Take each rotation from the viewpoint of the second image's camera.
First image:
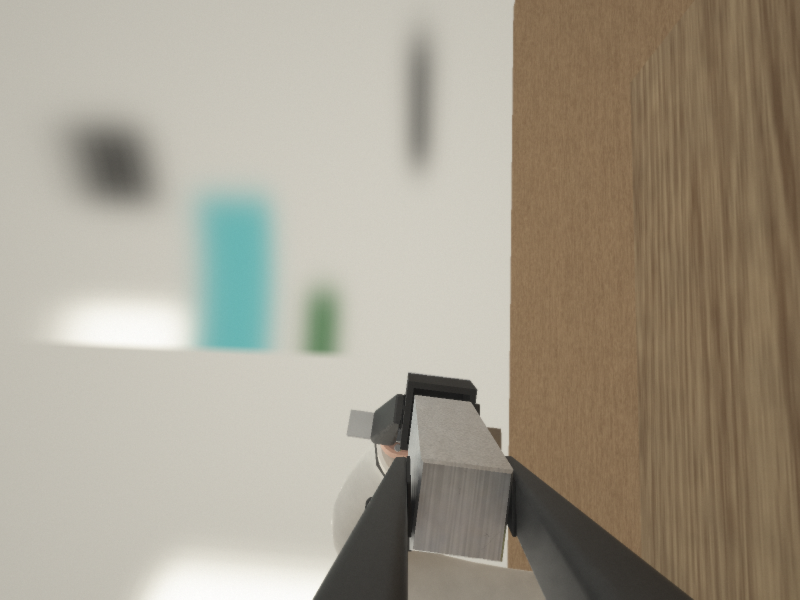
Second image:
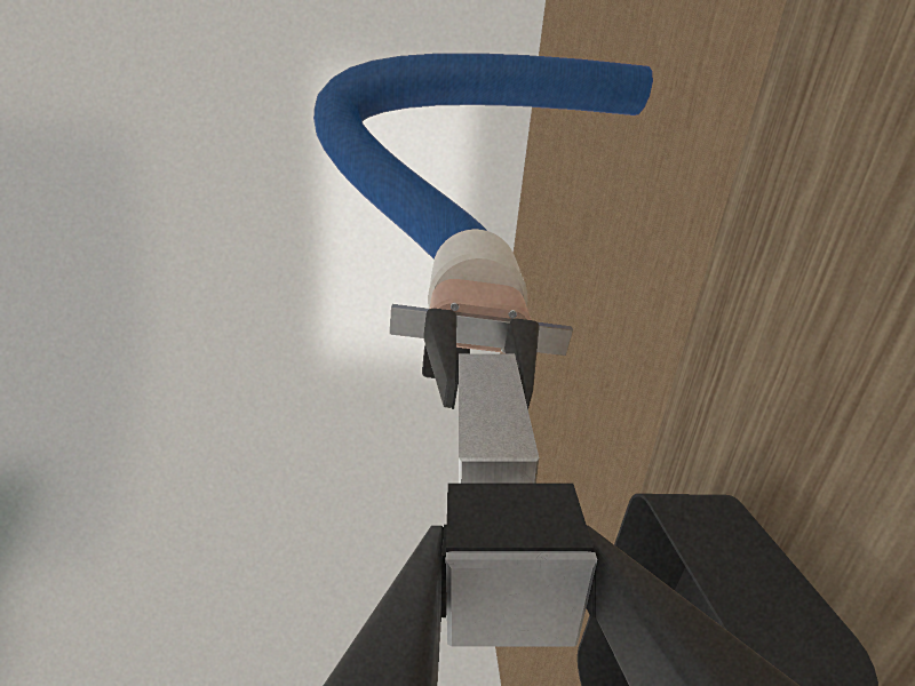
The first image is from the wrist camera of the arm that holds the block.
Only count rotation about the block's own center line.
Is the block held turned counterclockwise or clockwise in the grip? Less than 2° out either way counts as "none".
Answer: counterclockwise
